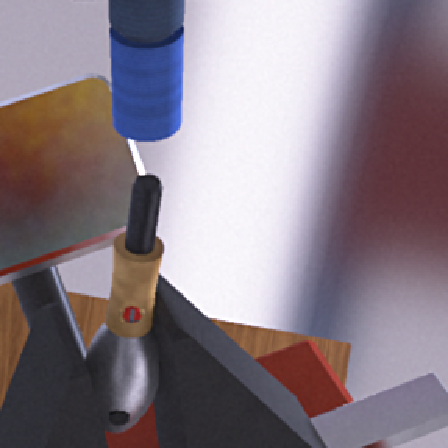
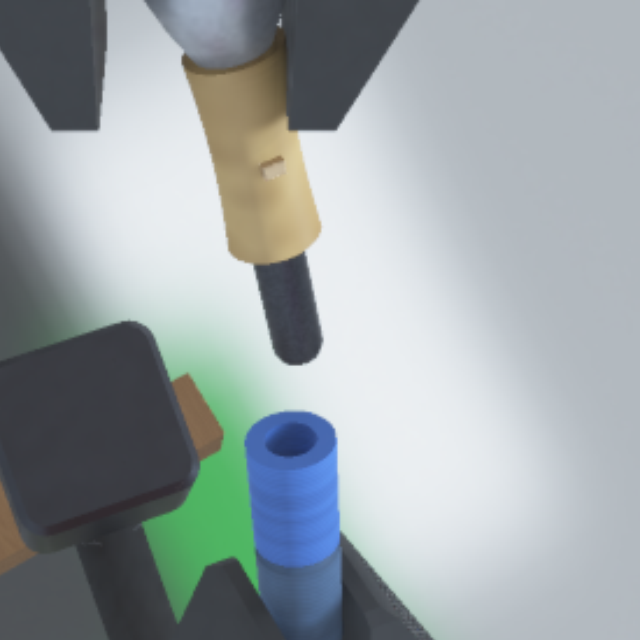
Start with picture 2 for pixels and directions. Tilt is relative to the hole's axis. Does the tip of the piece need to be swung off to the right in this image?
No.
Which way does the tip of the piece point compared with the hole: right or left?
Right
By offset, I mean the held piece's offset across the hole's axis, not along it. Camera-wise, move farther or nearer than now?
Farther
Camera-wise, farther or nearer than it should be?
Nearer
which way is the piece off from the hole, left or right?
right
